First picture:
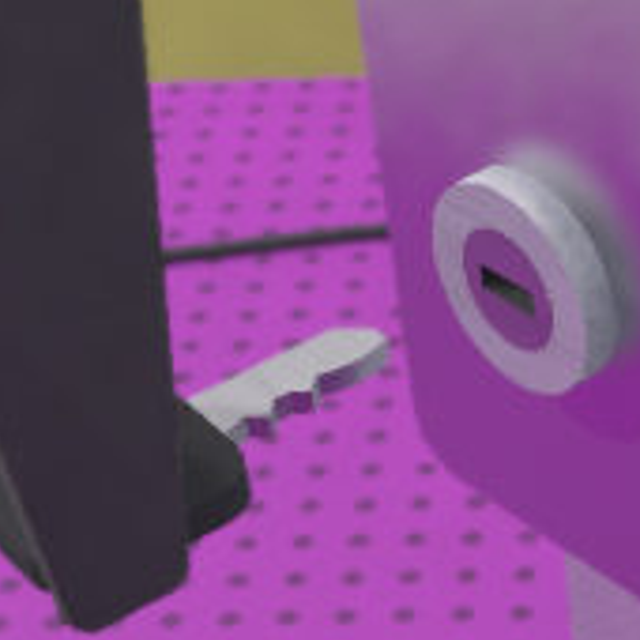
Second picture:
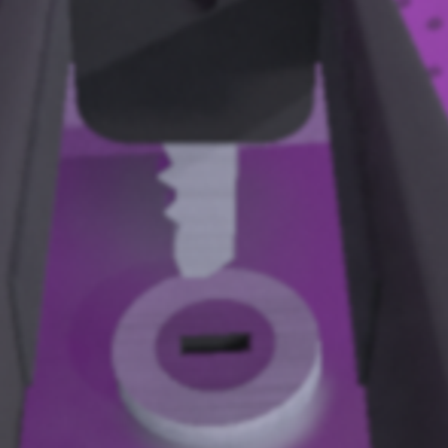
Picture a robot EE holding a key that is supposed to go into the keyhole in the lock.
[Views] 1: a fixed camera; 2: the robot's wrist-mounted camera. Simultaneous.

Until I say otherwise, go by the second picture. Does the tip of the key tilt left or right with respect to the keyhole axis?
Left
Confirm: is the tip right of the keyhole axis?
No
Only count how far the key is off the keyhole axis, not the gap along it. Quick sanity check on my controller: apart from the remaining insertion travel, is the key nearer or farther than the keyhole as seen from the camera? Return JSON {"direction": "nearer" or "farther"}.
{"direction": "nearer"}
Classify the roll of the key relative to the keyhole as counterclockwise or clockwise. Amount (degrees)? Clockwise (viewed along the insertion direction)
0.3 degrees counterclockwise
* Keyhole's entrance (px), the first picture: [507, 290]
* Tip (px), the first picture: [381, 344]
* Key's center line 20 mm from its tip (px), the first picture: [199, 435]
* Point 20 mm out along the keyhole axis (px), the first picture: [348, 378]
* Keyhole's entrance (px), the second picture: [215, 344]
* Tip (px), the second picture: [195, 268]
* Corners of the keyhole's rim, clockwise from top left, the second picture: [179, 335], [250, 331], [251, 352], [179, 356]
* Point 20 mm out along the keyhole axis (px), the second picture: [199, 227]
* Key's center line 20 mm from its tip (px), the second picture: [195, 125]
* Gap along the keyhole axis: 16.3 mm
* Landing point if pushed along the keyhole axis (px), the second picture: [208, 361]
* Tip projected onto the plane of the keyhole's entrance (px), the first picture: [510, 273]
